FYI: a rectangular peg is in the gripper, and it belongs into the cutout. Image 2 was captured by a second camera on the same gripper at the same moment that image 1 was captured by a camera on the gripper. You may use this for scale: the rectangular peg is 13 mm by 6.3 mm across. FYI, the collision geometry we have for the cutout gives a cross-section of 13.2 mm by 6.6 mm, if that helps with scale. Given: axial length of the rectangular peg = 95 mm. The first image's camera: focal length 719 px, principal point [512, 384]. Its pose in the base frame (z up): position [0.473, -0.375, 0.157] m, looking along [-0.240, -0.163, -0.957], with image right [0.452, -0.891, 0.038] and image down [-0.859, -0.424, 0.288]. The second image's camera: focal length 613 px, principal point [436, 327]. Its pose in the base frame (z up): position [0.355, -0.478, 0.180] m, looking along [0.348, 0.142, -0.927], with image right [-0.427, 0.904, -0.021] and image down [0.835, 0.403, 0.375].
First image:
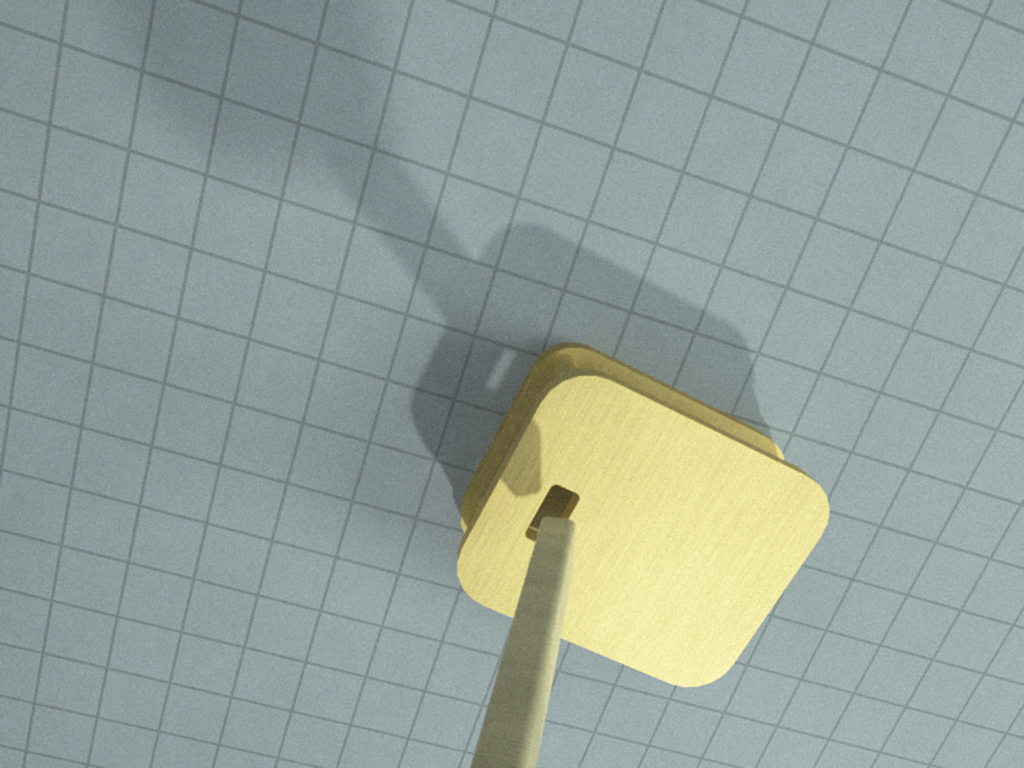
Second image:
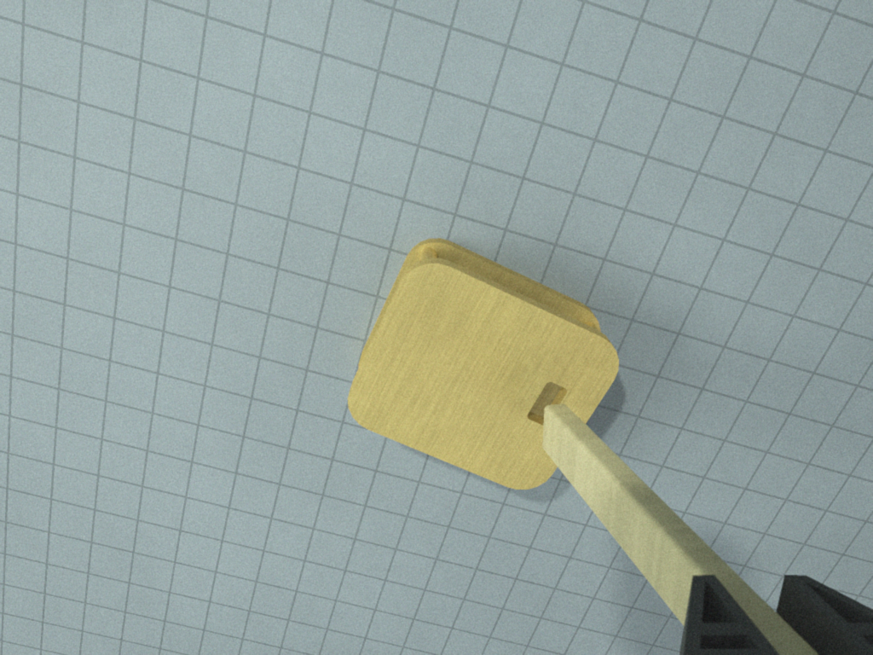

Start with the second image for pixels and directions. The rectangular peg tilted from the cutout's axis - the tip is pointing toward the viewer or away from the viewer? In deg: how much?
1° away
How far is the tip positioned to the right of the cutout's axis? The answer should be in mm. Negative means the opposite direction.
+0.1
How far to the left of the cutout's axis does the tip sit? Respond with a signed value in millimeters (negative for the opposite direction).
-0.1
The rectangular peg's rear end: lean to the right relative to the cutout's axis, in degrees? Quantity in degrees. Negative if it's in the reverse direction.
+14
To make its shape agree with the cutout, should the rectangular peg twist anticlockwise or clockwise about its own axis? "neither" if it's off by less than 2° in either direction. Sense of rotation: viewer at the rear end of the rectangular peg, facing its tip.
clockwise
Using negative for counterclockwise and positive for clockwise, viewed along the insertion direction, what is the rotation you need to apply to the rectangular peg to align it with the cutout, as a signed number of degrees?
+25°
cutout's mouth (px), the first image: [552, 516]
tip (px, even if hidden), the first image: [557, 545]
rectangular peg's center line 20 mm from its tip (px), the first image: [540, 617]
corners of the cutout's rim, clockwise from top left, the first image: [553, 482], [582, 495], [551, 549], [522, 536]
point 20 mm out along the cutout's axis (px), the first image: [562, 569]
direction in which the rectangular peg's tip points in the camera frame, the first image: [0.19, -0.36, 0.91]
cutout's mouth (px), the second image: [546, 403]
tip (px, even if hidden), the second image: [553, 425]
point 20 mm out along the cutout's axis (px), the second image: [558, 442]
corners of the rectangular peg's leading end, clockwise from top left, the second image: [546, 406], [563, 405], [560, 444], [544, 446]
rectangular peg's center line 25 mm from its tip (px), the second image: [596, 473]
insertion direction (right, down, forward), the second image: [0.02, -0.38, 0.93]
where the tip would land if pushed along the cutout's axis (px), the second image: [547, 403]
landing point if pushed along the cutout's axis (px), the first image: [551, 516]
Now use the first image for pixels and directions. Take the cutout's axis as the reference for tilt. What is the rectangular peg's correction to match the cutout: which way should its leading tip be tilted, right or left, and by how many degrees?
Left, 14 degrees
